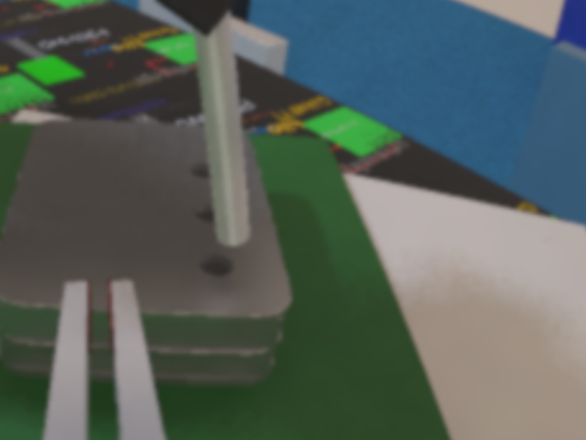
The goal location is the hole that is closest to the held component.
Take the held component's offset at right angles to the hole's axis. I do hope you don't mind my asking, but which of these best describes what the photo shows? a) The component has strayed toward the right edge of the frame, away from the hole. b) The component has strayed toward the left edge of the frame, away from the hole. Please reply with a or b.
a
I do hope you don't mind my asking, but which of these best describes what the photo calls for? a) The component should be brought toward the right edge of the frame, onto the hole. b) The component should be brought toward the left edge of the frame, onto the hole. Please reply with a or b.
b
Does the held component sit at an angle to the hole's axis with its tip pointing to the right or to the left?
Right
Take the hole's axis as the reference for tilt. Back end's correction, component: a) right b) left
a
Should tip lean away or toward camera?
toward
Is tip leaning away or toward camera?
away
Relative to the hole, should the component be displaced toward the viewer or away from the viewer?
Toward the viewer
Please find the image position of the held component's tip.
(233, 235)
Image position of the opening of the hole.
(216, 265)
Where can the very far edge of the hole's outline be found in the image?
(218, 254)
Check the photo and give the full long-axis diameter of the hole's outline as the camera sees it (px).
34 px
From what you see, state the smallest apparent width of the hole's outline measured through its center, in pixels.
21 px
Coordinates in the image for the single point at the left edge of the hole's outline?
(199, 262)
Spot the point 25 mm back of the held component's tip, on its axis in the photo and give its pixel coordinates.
(227, 170)
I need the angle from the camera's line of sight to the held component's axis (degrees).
52°
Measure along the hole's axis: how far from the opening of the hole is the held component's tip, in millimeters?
10.8 mm
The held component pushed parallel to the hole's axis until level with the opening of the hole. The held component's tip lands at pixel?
(228, 261)
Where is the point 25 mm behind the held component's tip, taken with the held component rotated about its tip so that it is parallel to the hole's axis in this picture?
(244, 169)
